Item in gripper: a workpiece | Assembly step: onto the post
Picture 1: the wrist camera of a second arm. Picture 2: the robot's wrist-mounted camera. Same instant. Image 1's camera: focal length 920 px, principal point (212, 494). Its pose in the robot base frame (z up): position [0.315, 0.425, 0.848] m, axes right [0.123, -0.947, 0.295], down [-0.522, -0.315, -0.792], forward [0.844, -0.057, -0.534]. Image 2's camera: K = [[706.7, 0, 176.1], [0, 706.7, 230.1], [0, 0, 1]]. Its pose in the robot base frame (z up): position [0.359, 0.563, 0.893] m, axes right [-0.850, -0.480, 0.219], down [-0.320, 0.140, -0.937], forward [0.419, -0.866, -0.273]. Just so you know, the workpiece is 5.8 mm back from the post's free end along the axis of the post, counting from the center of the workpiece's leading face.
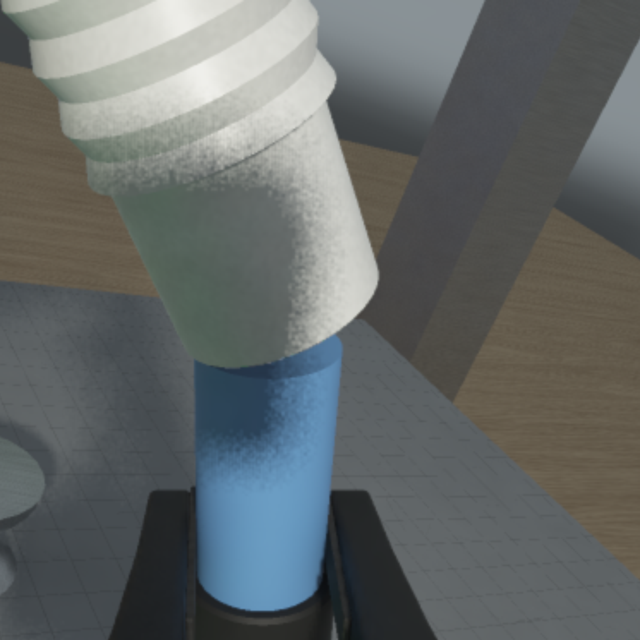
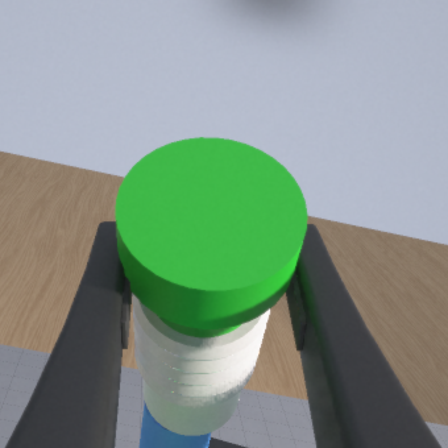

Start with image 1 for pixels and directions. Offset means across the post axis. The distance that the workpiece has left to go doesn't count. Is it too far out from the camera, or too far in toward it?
Too far in toward the camera, 2 mm.
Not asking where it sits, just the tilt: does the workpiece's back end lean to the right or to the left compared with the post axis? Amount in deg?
left, 21°
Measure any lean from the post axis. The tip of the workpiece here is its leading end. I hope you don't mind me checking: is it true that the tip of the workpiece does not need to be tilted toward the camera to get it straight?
No
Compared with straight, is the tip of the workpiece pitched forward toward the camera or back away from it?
The tip is pitched back away from the camera.
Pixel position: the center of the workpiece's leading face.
(278, 305)
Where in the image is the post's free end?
(267, 344)
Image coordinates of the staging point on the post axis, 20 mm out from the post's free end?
(274, 172)
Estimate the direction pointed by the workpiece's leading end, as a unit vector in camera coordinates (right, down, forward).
[0.37, 0.71, 0.60]
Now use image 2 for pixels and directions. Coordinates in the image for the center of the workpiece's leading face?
(191, 388)
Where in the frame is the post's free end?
(180, 405)
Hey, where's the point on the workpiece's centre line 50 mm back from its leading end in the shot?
(203, 280)
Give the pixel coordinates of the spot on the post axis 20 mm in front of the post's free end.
(189, 343)
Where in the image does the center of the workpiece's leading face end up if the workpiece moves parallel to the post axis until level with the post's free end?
(188, 405)
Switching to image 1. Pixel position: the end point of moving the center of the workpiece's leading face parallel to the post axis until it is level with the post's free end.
(276, 351)
